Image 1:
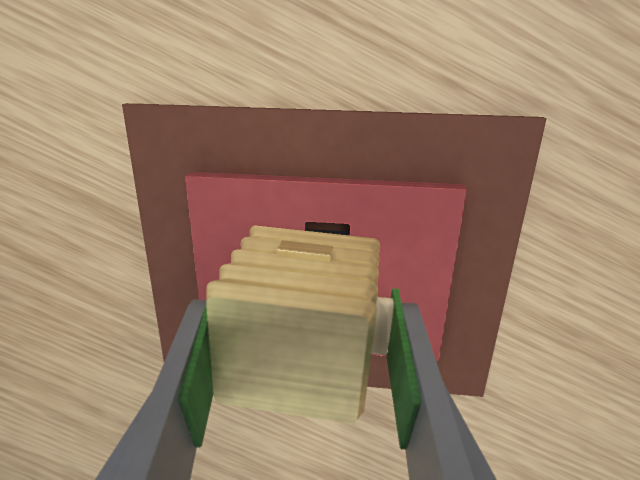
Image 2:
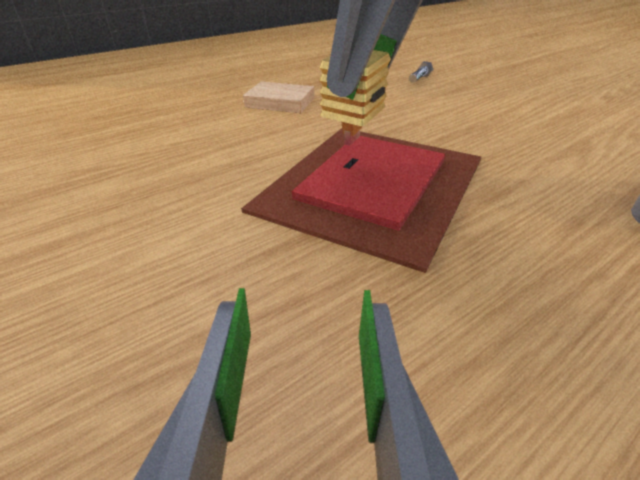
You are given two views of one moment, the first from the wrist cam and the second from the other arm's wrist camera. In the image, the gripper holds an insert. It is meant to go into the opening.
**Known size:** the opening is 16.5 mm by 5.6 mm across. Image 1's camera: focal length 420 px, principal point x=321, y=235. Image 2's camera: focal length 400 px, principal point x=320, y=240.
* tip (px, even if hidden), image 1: x=322, y=249
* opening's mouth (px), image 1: x=327, y=229
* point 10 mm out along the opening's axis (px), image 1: x=324, y=241
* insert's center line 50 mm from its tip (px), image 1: x=289, y=349
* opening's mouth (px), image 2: x=351, y=163
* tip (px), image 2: x=352, y=140
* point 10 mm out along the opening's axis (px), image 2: x=351, y=150
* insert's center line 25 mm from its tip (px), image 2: x=353, y=105
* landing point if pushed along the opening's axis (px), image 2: x=350, y=163
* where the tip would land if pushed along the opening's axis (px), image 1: x=327, y=229

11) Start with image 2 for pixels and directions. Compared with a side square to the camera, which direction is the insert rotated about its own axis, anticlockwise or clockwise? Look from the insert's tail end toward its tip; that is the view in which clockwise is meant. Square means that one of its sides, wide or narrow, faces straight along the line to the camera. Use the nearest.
clockwise

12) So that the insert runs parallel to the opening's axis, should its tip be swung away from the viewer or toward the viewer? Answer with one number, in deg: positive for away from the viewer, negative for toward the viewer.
-3

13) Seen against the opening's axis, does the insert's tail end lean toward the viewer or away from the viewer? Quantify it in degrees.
toward, 3°

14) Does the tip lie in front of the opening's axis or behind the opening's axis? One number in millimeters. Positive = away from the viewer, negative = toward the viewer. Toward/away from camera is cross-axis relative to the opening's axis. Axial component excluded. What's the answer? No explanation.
0.0

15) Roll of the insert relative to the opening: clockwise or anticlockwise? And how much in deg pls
clockwise, 2°
